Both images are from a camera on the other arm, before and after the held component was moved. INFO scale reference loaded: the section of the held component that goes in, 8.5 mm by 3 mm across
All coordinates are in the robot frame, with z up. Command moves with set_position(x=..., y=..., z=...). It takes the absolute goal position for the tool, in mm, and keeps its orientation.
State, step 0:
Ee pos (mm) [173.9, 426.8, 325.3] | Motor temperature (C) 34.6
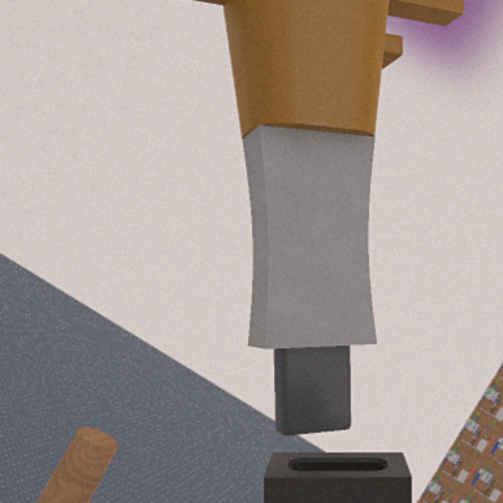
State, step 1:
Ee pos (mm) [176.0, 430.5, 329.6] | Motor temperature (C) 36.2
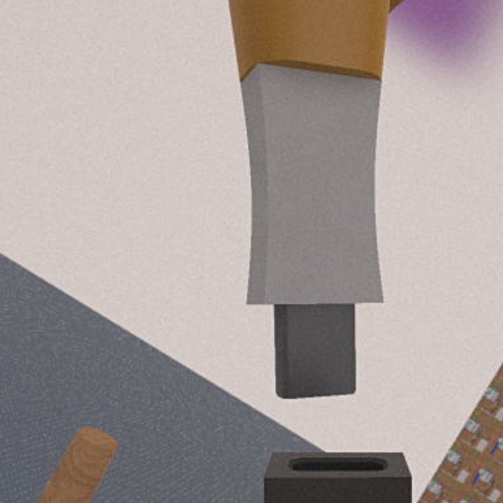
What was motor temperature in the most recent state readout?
36.2 C
